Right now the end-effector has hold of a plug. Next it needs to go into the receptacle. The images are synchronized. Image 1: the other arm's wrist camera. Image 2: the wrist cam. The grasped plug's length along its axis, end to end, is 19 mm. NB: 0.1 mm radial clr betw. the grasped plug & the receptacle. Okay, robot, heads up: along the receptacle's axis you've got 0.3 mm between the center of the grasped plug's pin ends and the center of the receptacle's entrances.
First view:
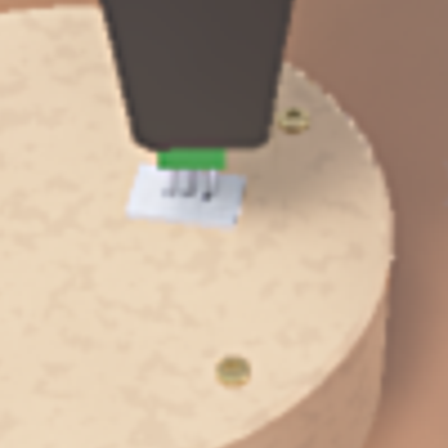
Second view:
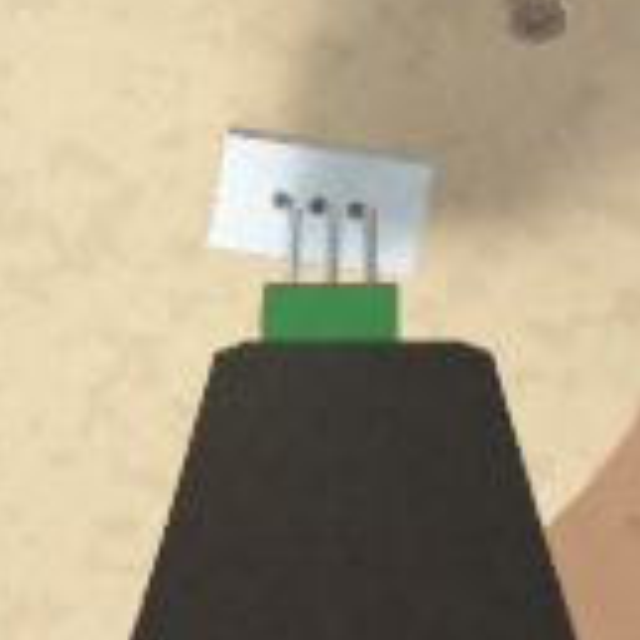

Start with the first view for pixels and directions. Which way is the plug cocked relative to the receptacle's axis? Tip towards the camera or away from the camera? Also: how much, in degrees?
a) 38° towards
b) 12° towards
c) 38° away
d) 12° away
d
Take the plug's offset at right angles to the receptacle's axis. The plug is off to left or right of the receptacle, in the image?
Right
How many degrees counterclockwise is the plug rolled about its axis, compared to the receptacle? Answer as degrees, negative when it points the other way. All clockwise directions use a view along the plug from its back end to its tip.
10
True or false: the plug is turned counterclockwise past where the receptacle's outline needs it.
True
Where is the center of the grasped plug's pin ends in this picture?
(193, 193)
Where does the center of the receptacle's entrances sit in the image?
(186, 194)
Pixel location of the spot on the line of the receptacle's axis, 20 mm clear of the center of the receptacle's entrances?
(183, 74)
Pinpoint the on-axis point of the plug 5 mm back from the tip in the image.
(192, 171)
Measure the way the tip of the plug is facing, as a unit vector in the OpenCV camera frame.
[0.01, 0.48, 0.88]
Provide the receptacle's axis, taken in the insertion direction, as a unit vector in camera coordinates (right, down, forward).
[0.01, 0.65, 0.76]
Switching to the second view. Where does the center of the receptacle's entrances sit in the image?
(319, 206)
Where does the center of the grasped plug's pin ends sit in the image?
(331, 210)
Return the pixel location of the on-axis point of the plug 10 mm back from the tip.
(330, 332)
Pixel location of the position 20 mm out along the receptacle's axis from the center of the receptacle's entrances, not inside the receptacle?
(315, 416)
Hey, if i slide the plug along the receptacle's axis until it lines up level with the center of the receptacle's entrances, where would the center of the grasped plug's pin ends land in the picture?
(331, 208)
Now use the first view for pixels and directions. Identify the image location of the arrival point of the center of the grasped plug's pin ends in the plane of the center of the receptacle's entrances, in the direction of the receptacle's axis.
(193, 195)
